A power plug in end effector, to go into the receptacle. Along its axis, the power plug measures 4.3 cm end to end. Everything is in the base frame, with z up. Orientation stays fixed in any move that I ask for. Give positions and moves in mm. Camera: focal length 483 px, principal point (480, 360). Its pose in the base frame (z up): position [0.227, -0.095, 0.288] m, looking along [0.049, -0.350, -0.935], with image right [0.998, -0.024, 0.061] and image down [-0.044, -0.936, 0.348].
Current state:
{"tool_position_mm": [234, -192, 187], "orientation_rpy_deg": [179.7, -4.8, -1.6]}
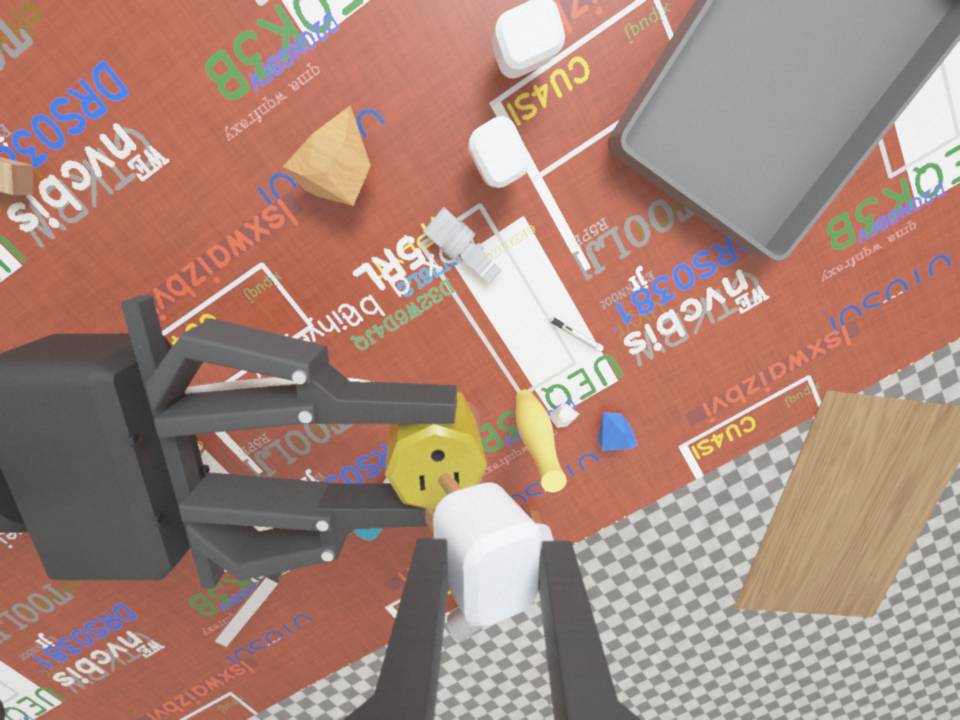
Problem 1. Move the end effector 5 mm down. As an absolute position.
[234, -192, 182]
